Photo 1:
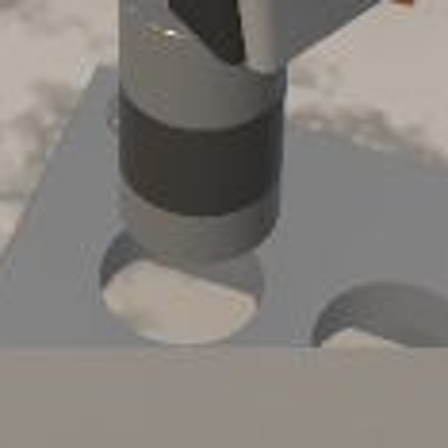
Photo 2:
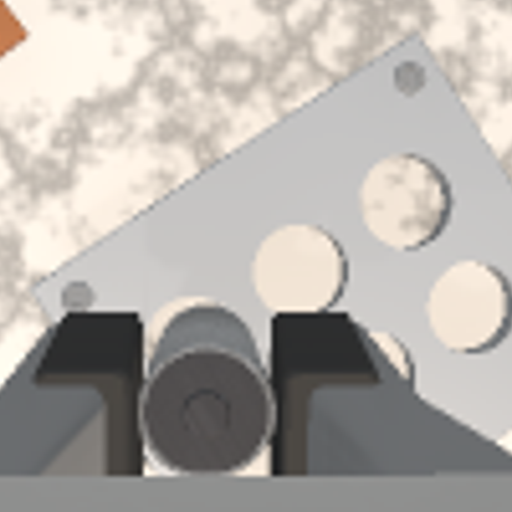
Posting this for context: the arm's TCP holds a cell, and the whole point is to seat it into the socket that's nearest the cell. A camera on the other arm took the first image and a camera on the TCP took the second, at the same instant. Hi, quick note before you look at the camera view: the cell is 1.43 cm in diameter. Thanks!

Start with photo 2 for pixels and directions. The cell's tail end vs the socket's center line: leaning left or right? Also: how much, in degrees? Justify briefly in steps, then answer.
Tip at (206, 352)
50 mm back along its center line: (206, 413)
If it were straight, that would be at (239, 411)
The difference has a component of 32.8 px left
At about 9.73 px/mm, that's 32.8 / 9.73 = 3.4 mm
Its tail end leans asin(3.4 / 50) = 4° that way, so its tip points right
Answer: 4° left
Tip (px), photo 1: (199, 205)
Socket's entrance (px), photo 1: (181, 278)
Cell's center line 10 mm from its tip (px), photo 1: (200, 127)
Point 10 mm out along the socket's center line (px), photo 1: (188, 209)
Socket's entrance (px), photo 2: (193, 344)
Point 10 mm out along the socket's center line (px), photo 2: (196, 352)
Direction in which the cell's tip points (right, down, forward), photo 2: [0.00, -0.14, 0.99]
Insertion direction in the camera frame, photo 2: [-0.07, -0.14, 0.99]
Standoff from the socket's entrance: 11.8 mm
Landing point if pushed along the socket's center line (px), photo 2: (201, 343)
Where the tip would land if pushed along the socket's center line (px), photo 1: (191, 287)

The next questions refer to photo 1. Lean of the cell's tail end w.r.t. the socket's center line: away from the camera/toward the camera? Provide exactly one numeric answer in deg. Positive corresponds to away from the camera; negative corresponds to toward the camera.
3

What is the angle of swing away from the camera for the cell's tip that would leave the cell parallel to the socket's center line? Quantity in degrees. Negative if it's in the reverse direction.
3
